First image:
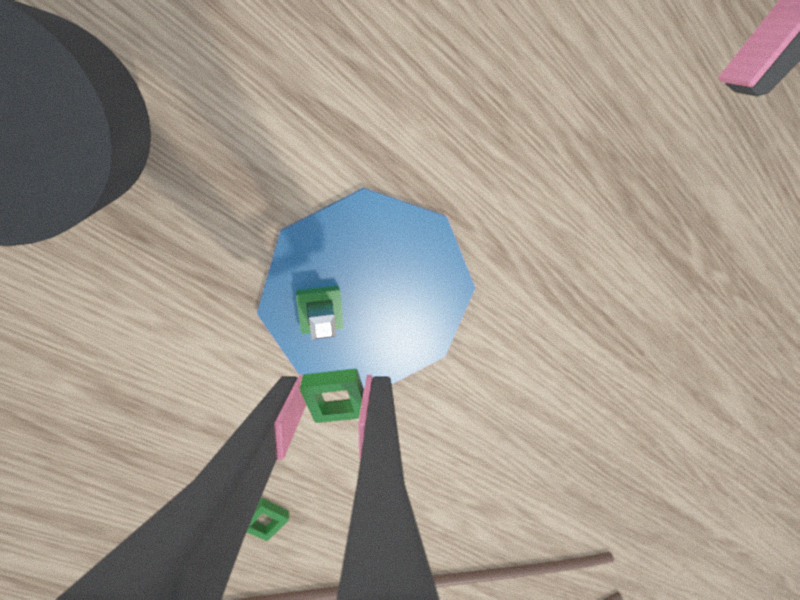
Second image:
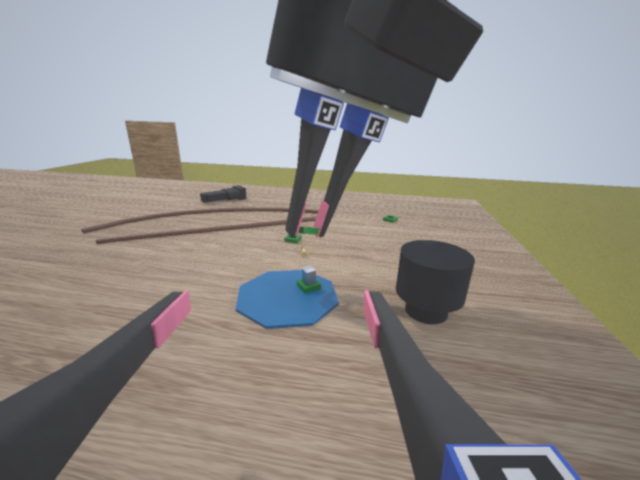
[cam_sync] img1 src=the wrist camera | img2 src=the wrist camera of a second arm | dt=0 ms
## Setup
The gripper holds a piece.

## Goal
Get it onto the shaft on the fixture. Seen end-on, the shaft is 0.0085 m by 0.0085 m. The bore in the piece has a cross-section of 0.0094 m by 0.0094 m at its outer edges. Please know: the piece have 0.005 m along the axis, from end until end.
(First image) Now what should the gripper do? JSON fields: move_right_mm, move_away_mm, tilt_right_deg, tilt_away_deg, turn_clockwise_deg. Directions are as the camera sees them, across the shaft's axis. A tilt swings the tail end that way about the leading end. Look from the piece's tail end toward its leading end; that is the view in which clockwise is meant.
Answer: {"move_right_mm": -0.9, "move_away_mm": -4.8, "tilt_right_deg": 14, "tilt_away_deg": -14, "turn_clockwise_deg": 9}
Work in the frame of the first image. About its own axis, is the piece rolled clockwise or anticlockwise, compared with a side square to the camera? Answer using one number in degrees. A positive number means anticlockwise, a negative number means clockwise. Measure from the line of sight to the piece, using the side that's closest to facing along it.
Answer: 20
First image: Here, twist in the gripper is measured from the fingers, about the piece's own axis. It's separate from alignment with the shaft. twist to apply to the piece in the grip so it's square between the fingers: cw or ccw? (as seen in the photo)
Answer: cw
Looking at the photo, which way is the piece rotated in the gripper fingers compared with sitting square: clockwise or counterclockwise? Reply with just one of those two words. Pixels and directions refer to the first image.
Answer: counterclockwise
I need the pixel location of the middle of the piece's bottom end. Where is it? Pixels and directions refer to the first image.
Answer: x=336, y=389
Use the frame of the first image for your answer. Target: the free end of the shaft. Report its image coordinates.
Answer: x=323, y=330
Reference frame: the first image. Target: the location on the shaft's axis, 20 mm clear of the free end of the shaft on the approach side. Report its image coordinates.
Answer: x=328, y=360
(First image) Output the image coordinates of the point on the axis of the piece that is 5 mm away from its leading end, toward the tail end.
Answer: x=334, y=403
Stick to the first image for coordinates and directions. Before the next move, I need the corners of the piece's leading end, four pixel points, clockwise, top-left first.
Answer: x=301, y=373, x=357, y=367, x=369, y=403, x=317, y=409
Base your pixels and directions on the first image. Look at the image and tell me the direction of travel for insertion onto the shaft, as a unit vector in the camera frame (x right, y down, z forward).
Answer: [-0.22, -0.40, 0.89]
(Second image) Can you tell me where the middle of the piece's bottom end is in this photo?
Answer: x=305, y=233
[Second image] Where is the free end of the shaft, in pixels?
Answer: x=308, y=267
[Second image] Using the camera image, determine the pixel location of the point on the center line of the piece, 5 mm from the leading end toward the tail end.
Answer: x=305, y=227
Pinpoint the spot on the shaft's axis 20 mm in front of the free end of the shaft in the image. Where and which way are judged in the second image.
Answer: x=309, y=244
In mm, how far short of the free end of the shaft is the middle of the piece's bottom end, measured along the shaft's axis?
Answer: 28.1 mm
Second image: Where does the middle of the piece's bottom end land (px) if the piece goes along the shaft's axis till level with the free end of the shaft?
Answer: x=304, y=265
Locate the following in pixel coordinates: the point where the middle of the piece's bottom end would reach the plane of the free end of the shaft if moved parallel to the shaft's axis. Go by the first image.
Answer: x=328, y=341
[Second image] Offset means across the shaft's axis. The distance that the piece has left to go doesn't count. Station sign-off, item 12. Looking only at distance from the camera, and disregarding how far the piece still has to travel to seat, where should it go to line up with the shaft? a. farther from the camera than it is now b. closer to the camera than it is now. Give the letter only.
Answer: b
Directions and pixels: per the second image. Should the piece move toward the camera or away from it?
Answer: toward
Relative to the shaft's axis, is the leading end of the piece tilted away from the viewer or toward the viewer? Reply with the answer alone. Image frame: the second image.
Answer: Toward
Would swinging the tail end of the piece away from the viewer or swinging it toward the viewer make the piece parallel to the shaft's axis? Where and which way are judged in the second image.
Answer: Toward
